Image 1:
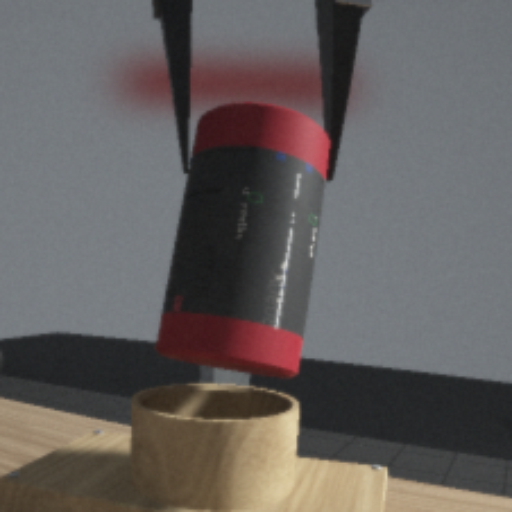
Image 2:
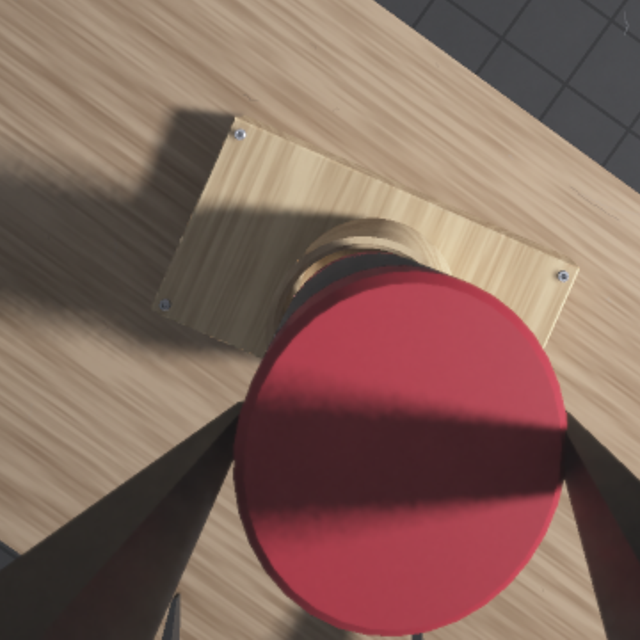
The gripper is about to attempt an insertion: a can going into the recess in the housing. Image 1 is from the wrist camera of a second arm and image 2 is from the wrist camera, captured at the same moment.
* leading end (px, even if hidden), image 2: (370, 341)
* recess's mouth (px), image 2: (362, 333)
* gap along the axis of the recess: 14.1 mm
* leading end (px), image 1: (225, 365)
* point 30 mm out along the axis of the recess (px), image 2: (351, 368)
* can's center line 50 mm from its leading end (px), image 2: (382, 374)
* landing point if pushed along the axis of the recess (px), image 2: (374, 326)

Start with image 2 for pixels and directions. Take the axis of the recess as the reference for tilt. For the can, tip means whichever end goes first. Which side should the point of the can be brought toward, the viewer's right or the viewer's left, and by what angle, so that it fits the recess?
The viewer's right, 6°
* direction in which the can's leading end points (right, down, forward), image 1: [-0.18, 0.98, -0.02]

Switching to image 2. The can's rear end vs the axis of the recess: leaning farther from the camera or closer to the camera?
closer

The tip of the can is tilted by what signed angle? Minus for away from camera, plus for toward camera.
-14°
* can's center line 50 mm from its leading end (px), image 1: (245, 251)
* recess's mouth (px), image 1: (215, 400)
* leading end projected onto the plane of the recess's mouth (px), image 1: (224, 398)
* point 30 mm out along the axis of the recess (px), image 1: (217, 328)

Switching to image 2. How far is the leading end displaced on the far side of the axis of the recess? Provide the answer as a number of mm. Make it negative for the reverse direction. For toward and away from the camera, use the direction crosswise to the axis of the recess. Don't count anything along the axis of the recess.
-3.3
